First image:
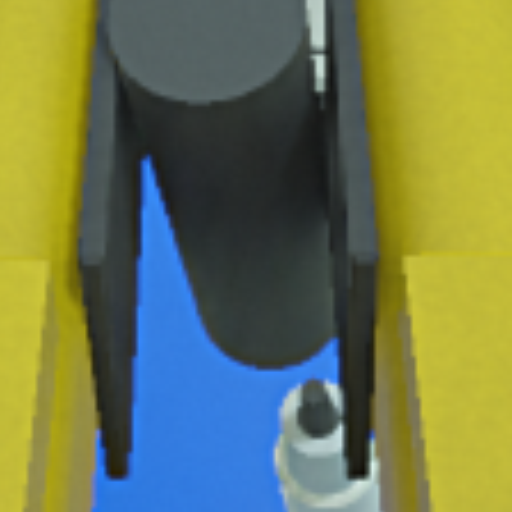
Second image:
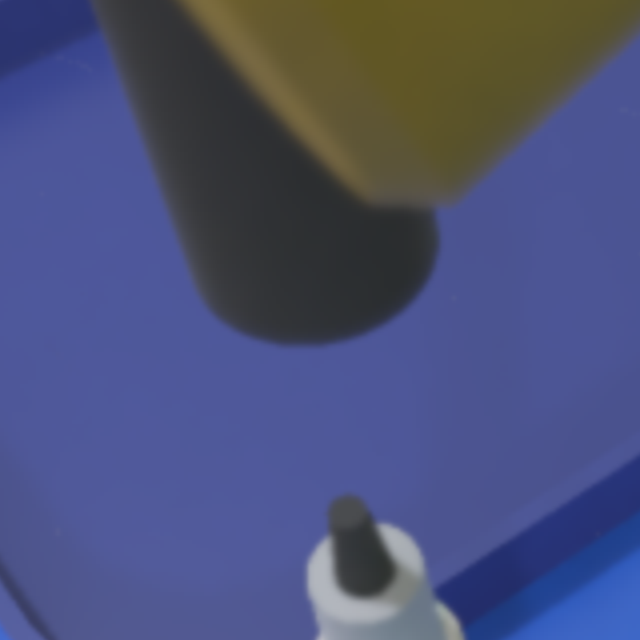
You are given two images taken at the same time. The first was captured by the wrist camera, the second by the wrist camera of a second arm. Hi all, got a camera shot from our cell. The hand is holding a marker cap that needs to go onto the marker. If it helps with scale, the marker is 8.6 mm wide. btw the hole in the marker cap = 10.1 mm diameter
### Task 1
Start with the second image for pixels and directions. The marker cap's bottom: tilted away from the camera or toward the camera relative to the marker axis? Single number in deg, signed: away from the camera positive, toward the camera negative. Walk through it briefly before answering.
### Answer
If it were straight, the marker cap would be seen about 41° from end-on
It's seen about 40° from end-on
Its top leans 41 - 40 = 1° toward the camera, so its bottom points away from the camera
Final answer: 1

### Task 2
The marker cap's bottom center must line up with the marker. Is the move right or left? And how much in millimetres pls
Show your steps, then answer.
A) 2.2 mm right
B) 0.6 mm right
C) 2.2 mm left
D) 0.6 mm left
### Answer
Bottom at [315, 250], marker at [347, 511]
Gap along the axis ≈ 26.4 mm
Pushed straight on, it lands at [385, 517]
Its miss has a component of 35.6 px right
Scale that way ≈ 15.96 px/mm
Offset = 35.6 / 15.96 = 2.2 mm
Final answer: C

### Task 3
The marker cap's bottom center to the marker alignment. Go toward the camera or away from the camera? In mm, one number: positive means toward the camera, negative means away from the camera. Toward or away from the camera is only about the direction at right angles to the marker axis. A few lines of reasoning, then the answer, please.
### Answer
The second image: bottom at [315, 250], marker at [347, 511]
The first image: bottom at [271, 300], marker at [313, 390]
Let g be the gap along the axis, d the offset away from the second image's camera, and s the offset to the right in the second image
s ≈ 2.2 mm
In the second image it looks 13.3 mm out along the axis: 0.54 g + 0.84 d - 0.01 s = 13.3
In the first image it looks 7.9 mm out along the axis: 0.35 g - 0.46 d - 0.82 s = 7.9
Solving: g = 26.3 mm, d = -1.1 mm
Final answer: -1.1

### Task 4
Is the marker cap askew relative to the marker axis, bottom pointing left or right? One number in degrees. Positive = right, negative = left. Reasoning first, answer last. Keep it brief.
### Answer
Bottom at [315, 250]
10 mm back along its center line: [279, 113]
If it were straight, that would be at [279, 111]
The difference has a component of 0.1 px left
At about 21.78 px/mm, that's 0.1 / 21.78 = 0.0 mm
Its top leans asin(0.0 / 10) = 0° that way
Final answer: 0
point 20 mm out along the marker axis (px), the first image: [299, 310]
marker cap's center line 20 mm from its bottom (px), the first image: [247, 194]
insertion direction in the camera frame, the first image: [0.17, 0.56, 0.81]
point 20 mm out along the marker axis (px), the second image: [290, 319]
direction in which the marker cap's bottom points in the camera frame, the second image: [-0.02, 0.51, 0.86]
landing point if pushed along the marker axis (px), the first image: [294, 407]
